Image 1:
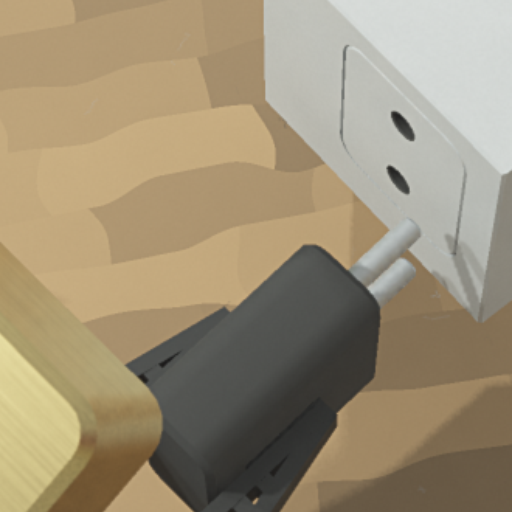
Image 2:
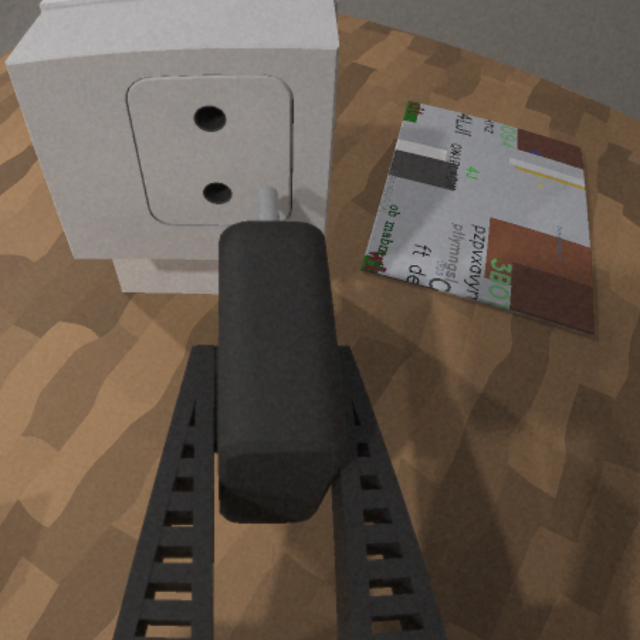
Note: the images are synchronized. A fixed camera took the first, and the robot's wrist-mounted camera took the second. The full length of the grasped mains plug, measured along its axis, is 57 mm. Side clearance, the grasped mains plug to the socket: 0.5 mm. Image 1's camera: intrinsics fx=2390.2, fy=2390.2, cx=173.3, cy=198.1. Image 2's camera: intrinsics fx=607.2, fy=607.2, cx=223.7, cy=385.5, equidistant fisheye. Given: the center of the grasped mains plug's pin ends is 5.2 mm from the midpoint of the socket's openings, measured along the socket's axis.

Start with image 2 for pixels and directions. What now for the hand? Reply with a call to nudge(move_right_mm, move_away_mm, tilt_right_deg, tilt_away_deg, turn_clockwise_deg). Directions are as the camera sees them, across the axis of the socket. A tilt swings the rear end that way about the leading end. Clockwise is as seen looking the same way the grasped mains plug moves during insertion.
nudge(-11.5, -12.0, -5, -3, -4)
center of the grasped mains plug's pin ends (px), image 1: [411, 245]
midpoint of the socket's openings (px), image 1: [400, 153]
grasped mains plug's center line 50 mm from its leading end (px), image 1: [204, 440]
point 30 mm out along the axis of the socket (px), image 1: [264, 254]
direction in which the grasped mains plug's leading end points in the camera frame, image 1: [0.72, -0.65, 0.23]
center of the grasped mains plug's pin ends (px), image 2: [263, 224]
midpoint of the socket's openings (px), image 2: [214, 158]
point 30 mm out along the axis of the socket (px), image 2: [195, 269]
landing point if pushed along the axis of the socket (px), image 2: [264, 207]
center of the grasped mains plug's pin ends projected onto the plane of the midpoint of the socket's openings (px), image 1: [434, 228]

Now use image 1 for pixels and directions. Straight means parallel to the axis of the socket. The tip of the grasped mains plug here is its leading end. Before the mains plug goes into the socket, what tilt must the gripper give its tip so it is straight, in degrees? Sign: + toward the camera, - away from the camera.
-2°

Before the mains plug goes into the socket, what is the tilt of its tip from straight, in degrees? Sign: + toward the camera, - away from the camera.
+2°
